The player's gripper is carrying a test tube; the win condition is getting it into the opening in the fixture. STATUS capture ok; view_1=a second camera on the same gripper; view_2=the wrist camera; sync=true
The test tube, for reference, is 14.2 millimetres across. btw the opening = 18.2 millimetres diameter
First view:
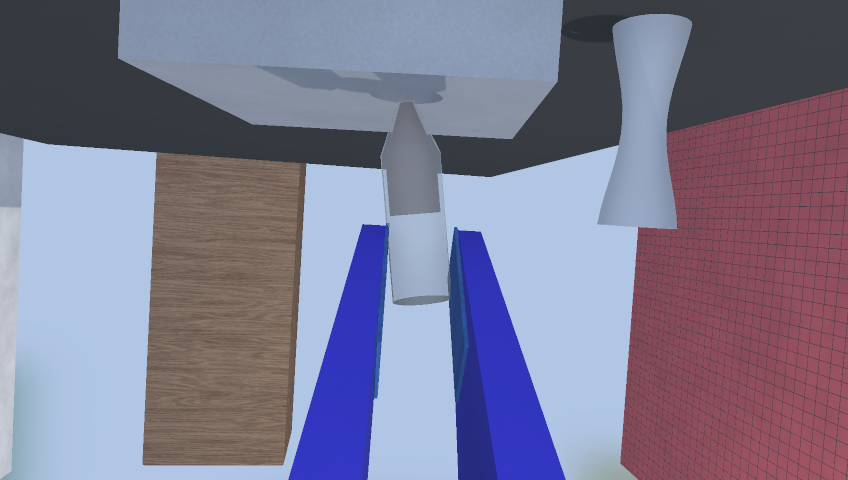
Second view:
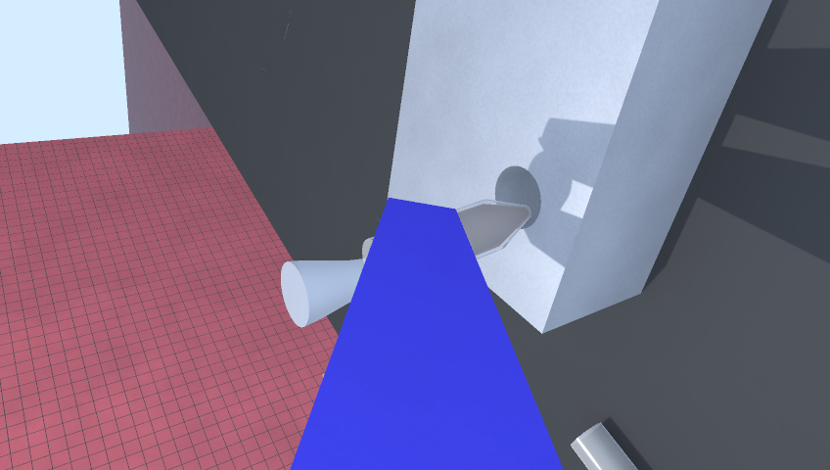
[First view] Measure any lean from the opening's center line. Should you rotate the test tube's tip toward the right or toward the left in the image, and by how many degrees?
Toward the right, 8°
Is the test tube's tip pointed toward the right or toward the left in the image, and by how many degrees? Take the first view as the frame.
Toward the left, 8°
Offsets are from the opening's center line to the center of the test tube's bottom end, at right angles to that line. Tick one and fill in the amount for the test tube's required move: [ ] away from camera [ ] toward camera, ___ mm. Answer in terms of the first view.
Away from camera, 7 mm
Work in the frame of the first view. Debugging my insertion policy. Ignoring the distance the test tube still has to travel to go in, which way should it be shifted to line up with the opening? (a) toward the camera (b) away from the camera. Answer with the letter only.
b
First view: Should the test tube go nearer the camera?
No
